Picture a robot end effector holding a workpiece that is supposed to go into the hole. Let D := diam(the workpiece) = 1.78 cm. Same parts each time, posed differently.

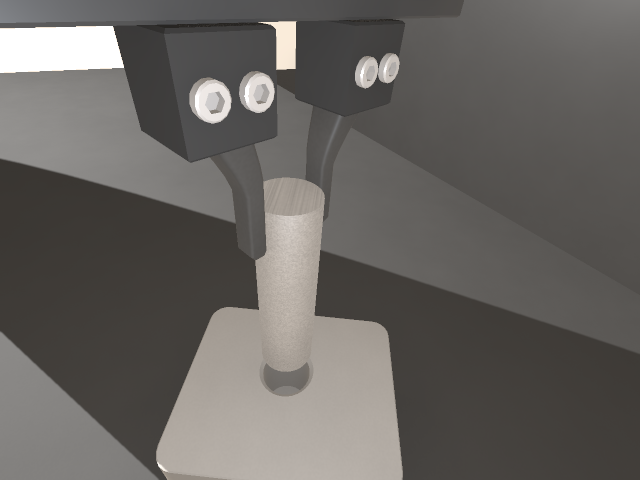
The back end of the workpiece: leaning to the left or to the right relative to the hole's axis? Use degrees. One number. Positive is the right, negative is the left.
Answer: 0
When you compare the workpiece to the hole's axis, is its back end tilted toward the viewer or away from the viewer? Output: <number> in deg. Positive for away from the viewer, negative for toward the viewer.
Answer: 0

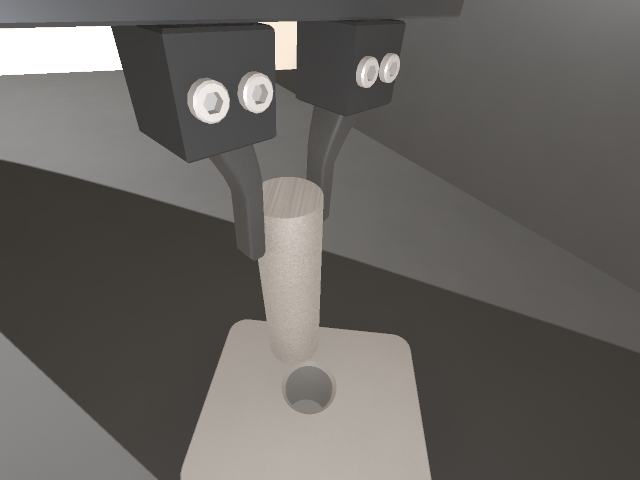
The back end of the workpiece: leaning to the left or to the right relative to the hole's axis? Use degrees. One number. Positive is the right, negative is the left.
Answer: -3
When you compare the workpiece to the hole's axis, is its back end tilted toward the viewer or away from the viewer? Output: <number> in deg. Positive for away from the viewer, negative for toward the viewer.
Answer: -3

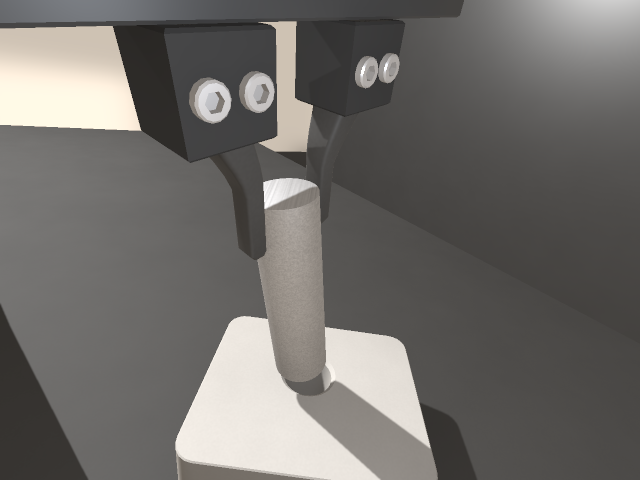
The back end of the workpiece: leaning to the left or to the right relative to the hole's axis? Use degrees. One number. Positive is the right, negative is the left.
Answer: -9
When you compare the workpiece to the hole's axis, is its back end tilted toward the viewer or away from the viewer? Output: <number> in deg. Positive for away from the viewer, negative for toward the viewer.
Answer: -9

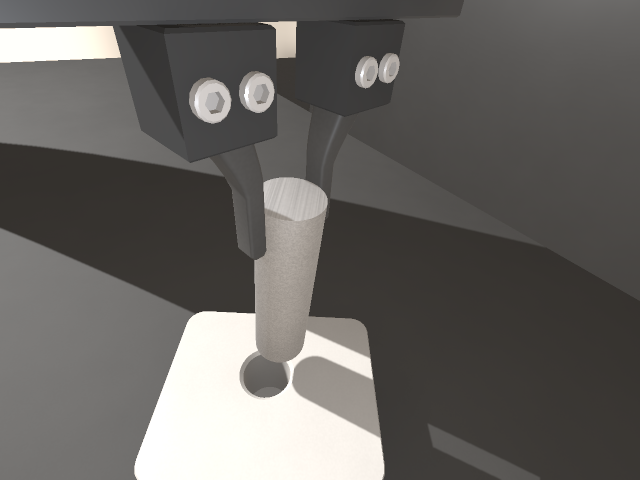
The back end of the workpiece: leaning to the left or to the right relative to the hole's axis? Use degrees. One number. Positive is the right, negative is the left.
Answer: 2
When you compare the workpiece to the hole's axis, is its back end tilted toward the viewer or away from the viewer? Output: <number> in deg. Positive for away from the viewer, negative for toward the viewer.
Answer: -3
